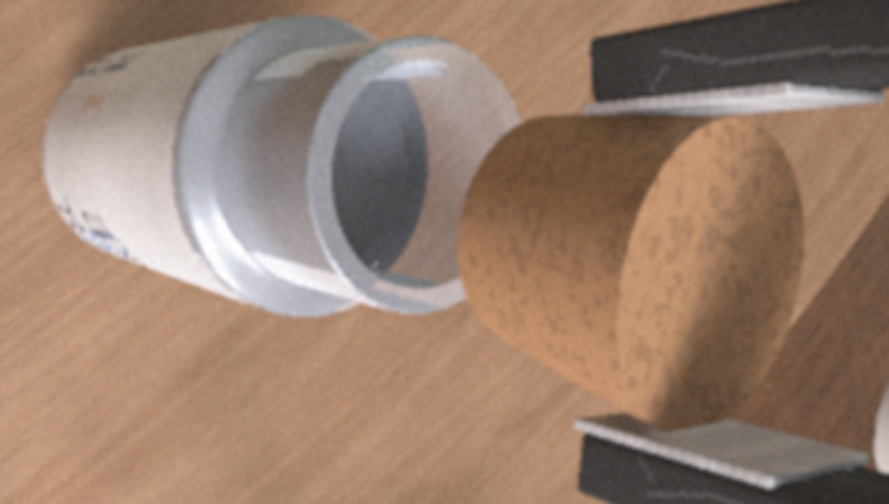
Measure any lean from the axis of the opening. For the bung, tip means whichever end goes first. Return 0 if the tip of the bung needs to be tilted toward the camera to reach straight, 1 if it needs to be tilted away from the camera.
1
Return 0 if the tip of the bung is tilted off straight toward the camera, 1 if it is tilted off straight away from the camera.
0
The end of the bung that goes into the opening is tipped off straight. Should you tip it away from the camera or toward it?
away
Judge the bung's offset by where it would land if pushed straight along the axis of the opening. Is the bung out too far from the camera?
Yes
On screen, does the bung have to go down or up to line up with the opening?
Up
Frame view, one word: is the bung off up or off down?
down
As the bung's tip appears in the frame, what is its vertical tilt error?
Tip tilted up
